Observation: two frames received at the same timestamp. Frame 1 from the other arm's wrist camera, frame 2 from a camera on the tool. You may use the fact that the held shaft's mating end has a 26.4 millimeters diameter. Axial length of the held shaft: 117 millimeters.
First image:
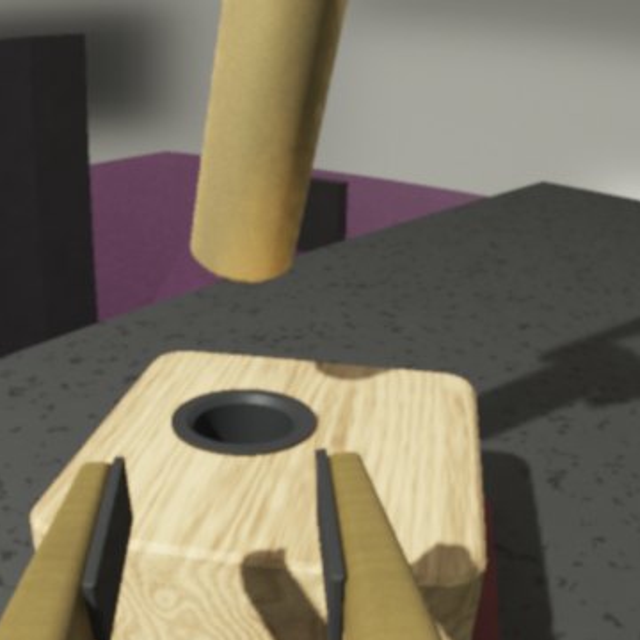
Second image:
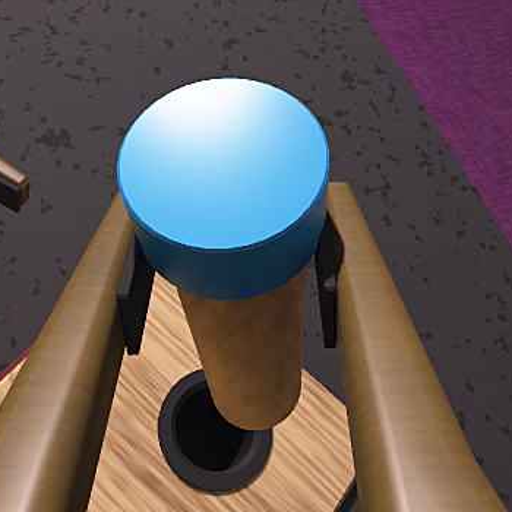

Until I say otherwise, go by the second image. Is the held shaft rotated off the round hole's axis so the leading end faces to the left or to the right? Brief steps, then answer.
Leading end at (256, 385)
50 mm back along its center line: (246, 320)
If it were straight, that would be at (319, 325)
The difference has a component of 69.1 px to the left
At about 4.03 px/mm, that's 69.1 / 4.03 = 17.1 mm
Its back end leans asin(17.1 / 50) = 20° that way, so its leading end points to the right
Final answer: Right
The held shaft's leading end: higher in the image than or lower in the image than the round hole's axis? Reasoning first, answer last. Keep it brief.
Leading end at (256, 385), round hole at (216, 426)
Gap along the axis ≈ 46.3 mm
Pushed straight in, it lands at (216, 423)
Its miss has a component of 2.7 px toward the top of the picture
Scale that way ≈ 3.01 px/mm
Offset = 2.7 / 3.01 = 0.9 mm
Final answer: Higher
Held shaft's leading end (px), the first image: (241, 256)
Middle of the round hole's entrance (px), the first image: (243, 417)
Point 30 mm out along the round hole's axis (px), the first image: (243, 315)
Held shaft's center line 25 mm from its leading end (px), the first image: (255, 172)
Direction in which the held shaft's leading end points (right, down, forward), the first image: [-0.15, 0.70, 0.70]
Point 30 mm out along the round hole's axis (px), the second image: (241, 403)
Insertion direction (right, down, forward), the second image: [-0.31, 0.54, 0.79]
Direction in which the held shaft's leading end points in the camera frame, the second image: [0.04, 0.57, 0.82]
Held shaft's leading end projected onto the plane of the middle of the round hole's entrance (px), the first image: (241, 418)
